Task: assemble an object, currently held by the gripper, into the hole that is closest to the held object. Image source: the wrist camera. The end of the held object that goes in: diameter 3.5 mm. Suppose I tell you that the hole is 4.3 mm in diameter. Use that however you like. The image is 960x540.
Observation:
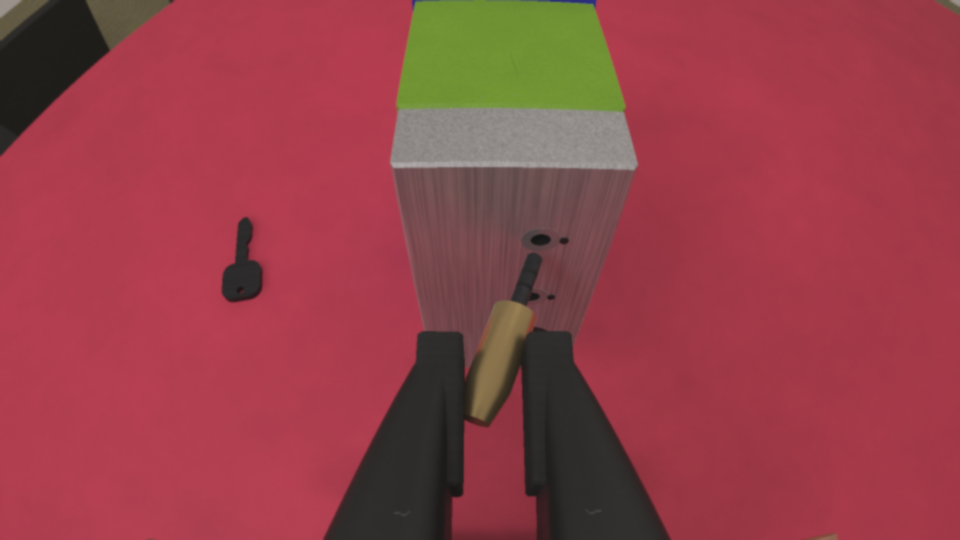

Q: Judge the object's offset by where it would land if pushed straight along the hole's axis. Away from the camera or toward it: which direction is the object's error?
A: Away from the camera.
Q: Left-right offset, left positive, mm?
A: 1.4 mm
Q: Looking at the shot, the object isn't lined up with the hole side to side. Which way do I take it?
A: Right
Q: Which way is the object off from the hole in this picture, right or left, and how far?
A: Left, 1.4 mm
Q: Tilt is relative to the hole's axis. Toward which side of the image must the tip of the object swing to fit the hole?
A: Left
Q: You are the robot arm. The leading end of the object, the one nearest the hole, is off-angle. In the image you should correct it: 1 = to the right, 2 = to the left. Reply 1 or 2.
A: 2
